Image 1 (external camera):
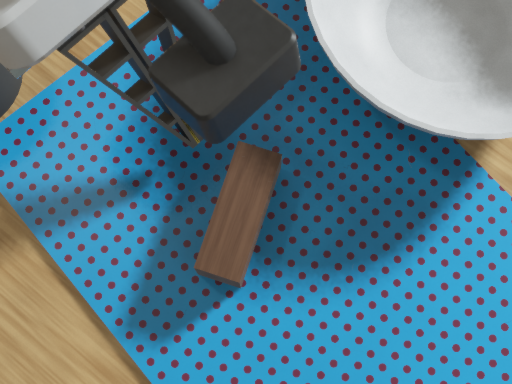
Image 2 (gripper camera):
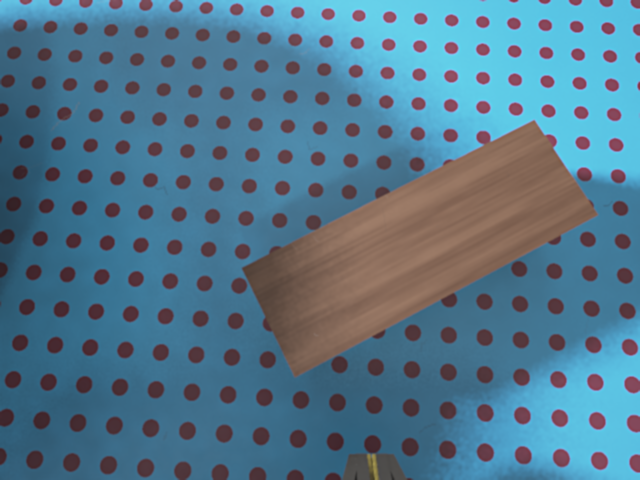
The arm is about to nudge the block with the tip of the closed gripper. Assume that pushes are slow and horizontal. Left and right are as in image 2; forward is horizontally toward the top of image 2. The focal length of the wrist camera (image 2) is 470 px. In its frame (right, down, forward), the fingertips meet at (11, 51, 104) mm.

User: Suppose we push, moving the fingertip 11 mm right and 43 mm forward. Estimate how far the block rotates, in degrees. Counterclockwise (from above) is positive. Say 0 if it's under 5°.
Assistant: -14
